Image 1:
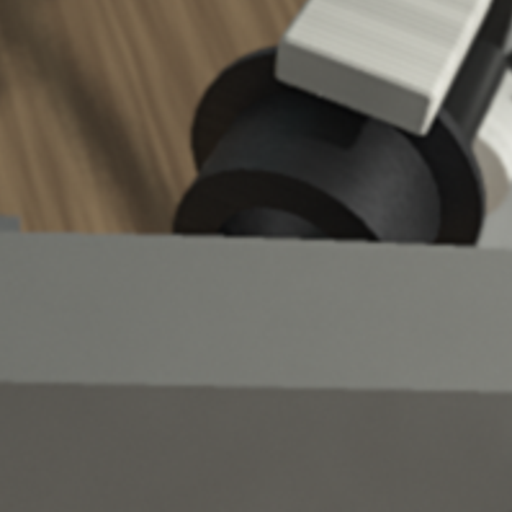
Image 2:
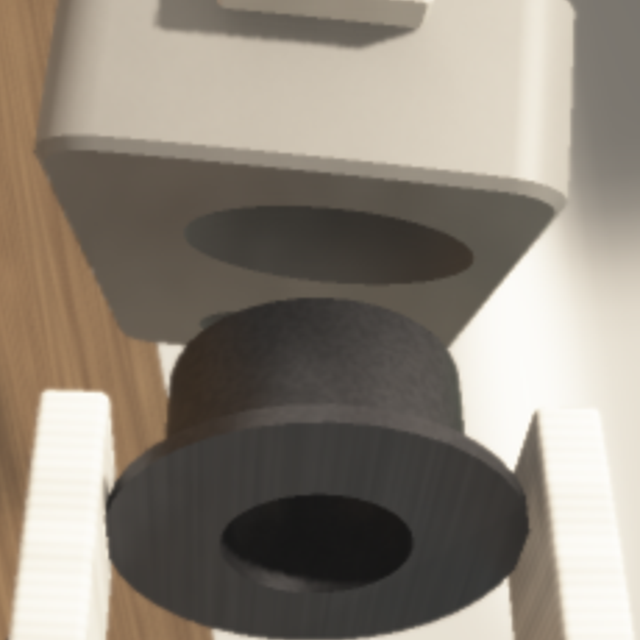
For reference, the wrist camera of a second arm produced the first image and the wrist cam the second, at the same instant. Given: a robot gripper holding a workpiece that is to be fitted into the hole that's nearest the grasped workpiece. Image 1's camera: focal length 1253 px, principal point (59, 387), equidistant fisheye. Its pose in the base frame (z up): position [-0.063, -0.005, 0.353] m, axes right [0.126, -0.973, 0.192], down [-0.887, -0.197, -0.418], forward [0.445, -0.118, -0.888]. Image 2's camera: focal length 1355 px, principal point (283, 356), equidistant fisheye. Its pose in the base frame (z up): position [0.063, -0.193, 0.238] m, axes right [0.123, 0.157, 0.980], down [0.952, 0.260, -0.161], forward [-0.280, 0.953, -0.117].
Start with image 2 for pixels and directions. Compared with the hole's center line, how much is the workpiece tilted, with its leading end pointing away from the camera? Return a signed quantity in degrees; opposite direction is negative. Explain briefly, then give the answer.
If it were straight, the workpiece would be seen about 82° from end-on
It's seen about 53° from end-on
Its tail end leans 82 - 53 = 29° nearer to the camera, so its leading end points further from the camera
Answer: 29
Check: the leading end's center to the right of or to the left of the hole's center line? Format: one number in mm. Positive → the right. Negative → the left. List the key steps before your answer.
Leading end at (314, 393), hole at (328, 249)
Gap along the axis ≈ 16.5 mm
Pushed straight in, it lands at (328, 248)
Its miss has a component of 0.2 px to the left
Scale that way ≈ 8.88 px/mm
Offset = 0.2 / 8.88 = 0.0 mm
Answer: 0.0
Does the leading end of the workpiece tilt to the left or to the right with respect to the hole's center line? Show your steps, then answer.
Leading end at (314, 393)
10 mm back along its center line: (315, 468)
If it were straight, that would be at (306, 483)
The difference has a component of 8.0 px to the right
At about 9.3 px/mm, that's 8.0 / 9.3 = 0.9 mm
Its tail end leans asin(0.9 / 10) = 5° that way, so its leading end points to the left
Answer: left
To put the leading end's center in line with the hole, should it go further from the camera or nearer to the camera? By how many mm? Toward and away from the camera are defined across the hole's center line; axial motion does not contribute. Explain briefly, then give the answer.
Image 2: leading end at (314, 393), hole at (328, 249)
Image 1: leading end at (284, 267), hole at (299, 366)
Let g be the gap along the axis, d the offset away from image 2's camera, and s the offset to the right in image 2
s ≈ 0.0 mm
In image 2 it looks 16.0 mm out along the axis: 0.97 g + 0.25 d = 16.0
In image 1 it looks 0.0 mm across the axis (right is positive): -0.95 d + 0.3 s = 0.0
Solving: g = 16.5 mm, d = 0.0 mm
Answer: 0.0 mm
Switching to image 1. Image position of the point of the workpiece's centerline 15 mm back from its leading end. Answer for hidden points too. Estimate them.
(325, 195)
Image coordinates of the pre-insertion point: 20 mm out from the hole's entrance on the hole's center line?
(280, 248)
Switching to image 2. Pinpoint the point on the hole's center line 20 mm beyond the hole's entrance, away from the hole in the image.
(311, 424)
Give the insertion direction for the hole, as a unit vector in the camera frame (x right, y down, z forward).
[0.10, -0.98, 0.17]
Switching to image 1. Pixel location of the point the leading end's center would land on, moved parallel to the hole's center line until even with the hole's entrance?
(299, 366)
